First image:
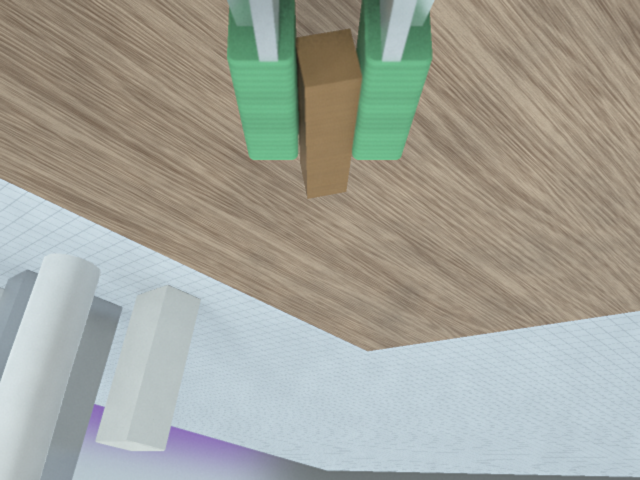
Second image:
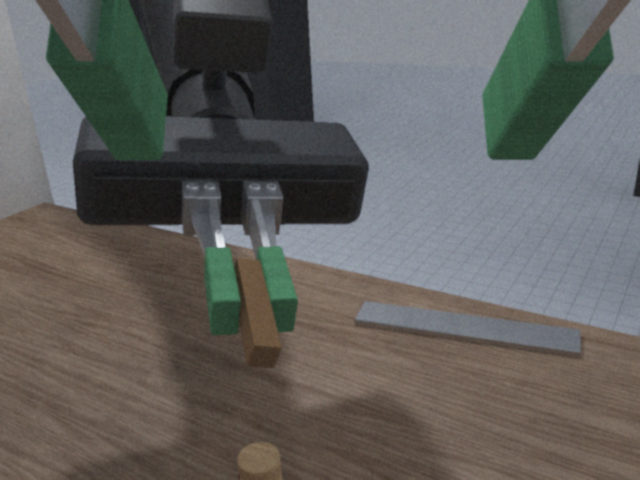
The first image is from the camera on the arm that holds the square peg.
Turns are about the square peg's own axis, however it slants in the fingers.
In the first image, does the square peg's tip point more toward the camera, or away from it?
away
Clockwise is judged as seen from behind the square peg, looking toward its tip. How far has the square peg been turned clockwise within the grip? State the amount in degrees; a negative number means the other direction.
-11
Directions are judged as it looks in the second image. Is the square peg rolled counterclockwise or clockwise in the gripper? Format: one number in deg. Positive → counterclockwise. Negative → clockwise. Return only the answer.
-11
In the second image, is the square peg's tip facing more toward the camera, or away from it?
toward
